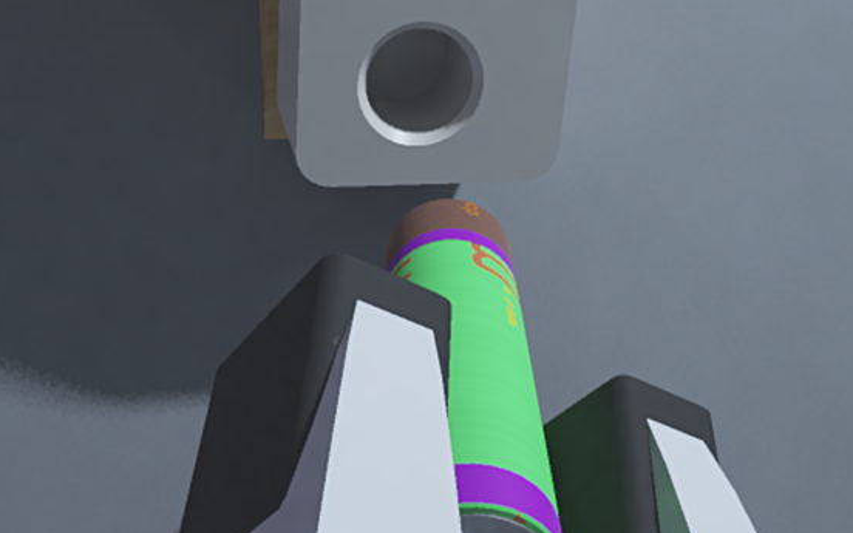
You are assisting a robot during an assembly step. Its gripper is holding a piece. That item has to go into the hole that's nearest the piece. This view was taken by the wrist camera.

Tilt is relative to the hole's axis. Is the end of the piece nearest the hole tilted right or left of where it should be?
right
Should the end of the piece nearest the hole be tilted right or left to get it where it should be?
left
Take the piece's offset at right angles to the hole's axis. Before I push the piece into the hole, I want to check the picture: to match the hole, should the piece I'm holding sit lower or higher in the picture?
higher
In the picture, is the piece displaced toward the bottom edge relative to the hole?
Yes
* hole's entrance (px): [421, 84]
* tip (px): [448, 253]
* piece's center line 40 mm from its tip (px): [462, 490]
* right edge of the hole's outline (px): [475, 79]
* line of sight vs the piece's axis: 28°
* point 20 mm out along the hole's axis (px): [458, 130]
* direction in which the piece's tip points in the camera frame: [-0.07, -0.37, 0.93]
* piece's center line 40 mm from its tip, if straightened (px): [575, 473]
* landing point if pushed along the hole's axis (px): [386, 147]
